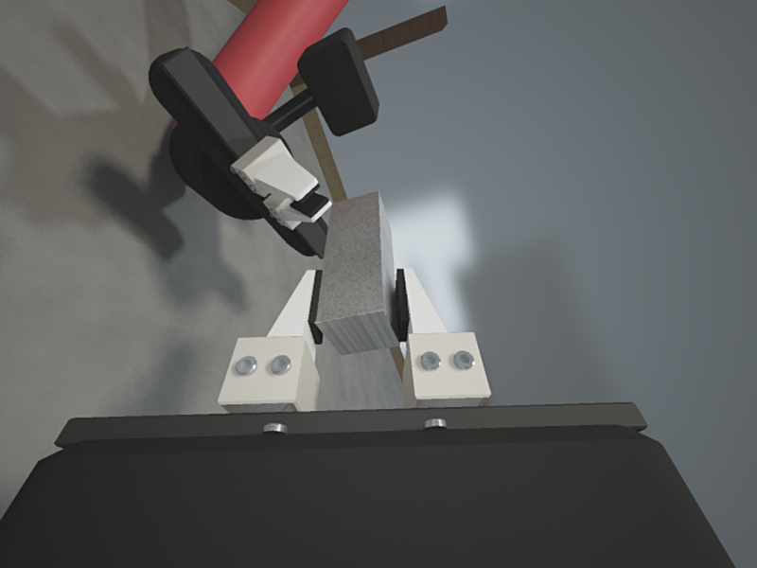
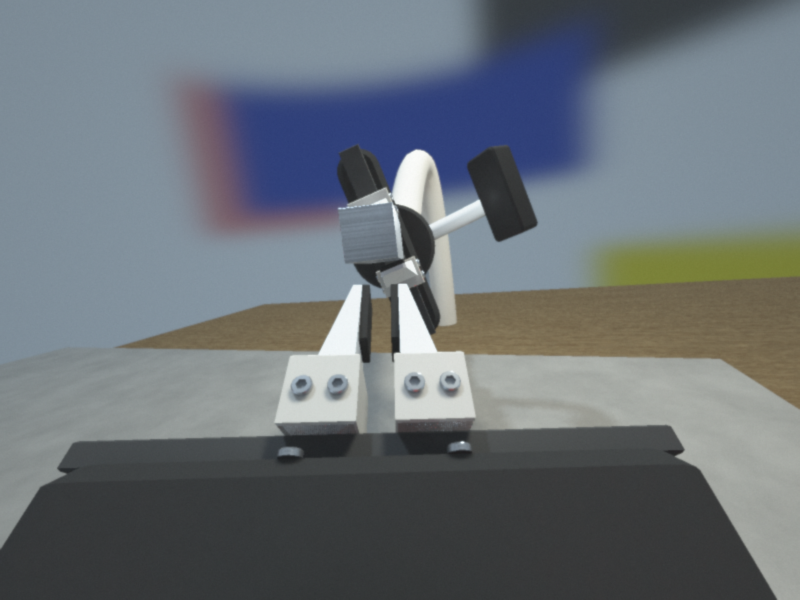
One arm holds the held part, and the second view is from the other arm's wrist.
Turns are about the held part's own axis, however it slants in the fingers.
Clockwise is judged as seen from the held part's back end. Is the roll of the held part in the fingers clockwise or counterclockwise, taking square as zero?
Counterclockwise
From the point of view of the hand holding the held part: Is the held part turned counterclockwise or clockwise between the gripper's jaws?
Counterclockwise
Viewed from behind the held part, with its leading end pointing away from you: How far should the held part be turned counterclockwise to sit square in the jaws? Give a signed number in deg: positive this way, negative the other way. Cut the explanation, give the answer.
-16
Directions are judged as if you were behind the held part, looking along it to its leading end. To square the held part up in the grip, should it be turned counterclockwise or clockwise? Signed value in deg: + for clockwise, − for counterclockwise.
+16
